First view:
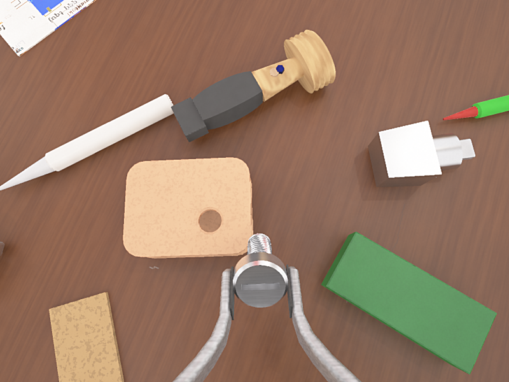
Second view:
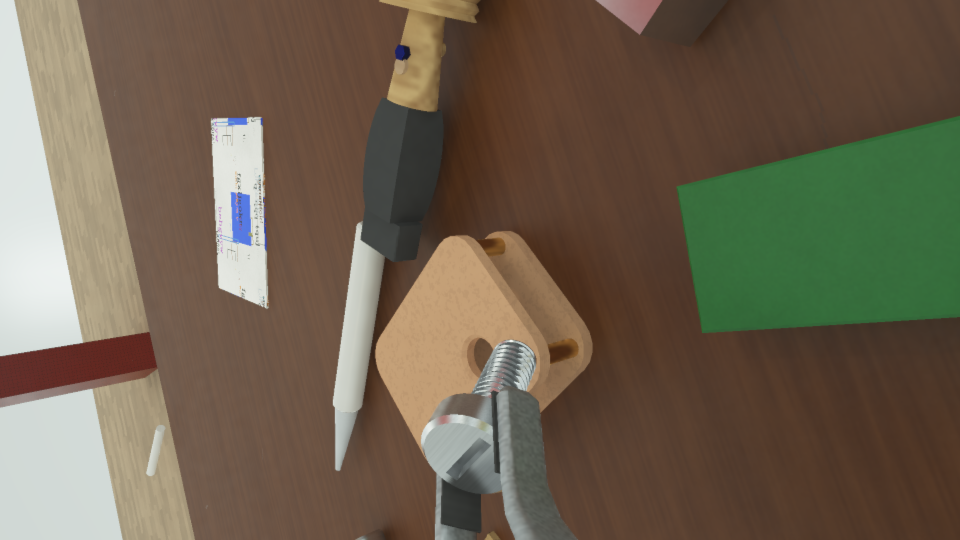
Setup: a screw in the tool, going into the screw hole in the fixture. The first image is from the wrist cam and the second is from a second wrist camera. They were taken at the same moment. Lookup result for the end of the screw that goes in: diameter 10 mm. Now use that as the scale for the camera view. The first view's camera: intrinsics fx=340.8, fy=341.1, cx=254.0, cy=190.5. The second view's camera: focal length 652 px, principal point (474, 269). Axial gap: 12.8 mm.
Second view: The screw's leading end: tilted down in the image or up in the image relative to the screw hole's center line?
up
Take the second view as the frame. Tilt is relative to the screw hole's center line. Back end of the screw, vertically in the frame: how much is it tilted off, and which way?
29°, down
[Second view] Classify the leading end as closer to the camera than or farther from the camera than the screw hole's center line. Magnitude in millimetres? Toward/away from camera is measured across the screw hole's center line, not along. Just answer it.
closer, 26 mm
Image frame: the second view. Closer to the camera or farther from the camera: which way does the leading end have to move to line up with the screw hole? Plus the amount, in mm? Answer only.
farther, 26 mm
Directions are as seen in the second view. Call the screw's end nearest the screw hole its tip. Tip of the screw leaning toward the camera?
No
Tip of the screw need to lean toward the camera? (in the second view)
Yes
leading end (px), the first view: (259, 243)
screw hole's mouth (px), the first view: (209, 220)
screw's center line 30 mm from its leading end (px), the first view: (260, 285)
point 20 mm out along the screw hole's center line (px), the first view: (201, 213)
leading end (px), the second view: (515, 357)
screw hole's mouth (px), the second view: (478, 359)
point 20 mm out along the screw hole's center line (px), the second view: (418, 376)
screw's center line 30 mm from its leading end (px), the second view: (469, 456)
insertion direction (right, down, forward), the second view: [0.73, -0.11, 0.68]
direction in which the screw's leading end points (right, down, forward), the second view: [0.33, -0.49, 0.81]
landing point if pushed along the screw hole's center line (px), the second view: (553, 345)
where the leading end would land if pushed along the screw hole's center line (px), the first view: (260, 245)
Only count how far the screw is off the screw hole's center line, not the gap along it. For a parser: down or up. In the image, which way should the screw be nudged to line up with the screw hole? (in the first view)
up
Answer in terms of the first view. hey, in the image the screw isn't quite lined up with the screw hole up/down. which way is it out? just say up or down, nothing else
down
